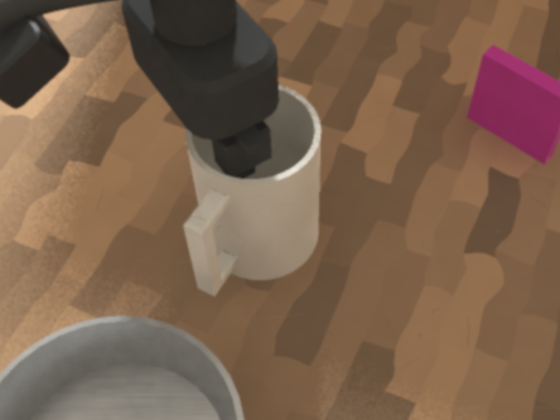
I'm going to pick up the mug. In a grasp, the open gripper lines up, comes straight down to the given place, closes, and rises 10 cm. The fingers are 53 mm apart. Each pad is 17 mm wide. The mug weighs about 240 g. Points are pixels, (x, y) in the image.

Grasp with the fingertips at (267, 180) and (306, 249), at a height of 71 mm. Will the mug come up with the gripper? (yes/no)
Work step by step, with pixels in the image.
Way in: clear.
The fingers overlap it by 32 mm from their tips.
Width at the pads: 5 mm
Once gripped, the pads press on it about 5° from head-on.
Weight: about 240 g
Center of mass: (253, 198), 33 mm horizontally from the middle of where it's gripped
The pads can hold that.
Answer: yes
